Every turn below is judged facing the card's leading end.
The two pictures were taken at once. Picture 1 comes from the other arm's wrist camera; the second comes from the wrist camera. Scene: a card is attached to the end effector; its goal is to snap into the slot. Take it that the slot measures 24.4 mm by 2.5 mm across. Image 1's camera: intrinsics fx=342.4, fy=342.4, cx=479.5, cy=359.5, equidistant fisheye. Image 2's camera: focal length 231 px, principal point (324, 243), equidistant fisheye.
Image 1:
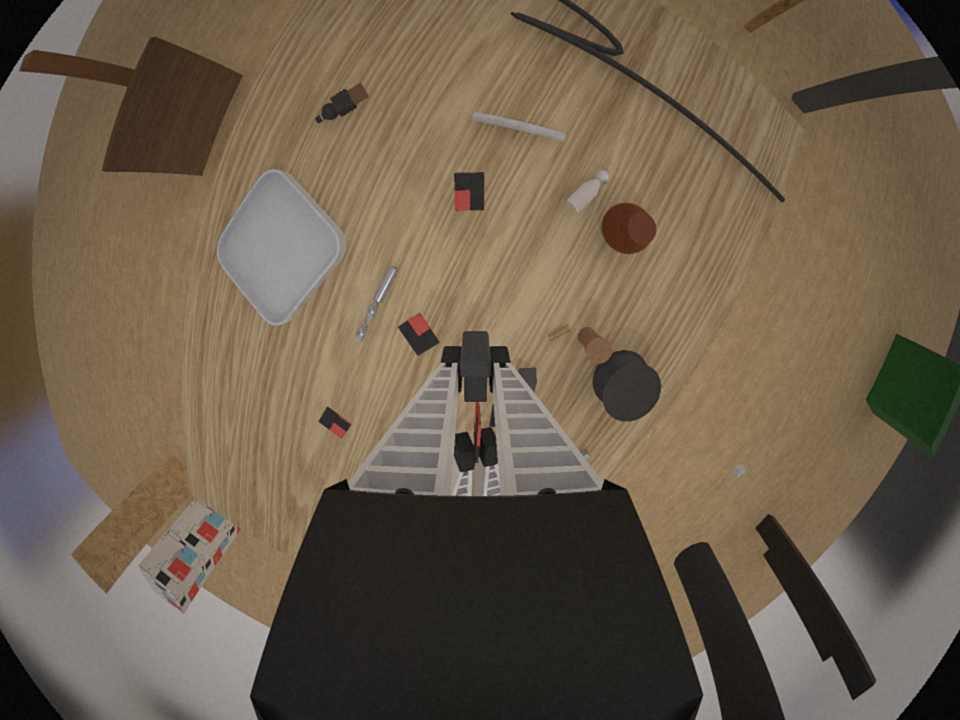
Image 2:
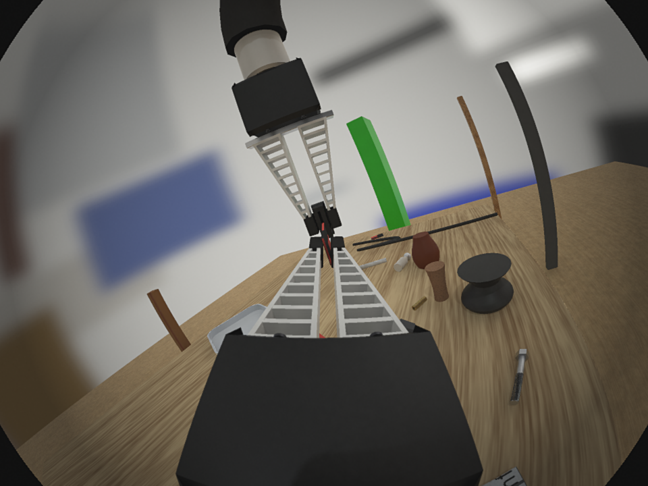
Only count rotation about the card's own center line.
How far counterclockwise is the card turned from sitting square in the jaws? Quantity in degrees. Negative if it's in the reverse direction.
-16
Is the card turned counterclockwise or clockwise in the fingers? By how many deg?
clockwise, 16 degrees
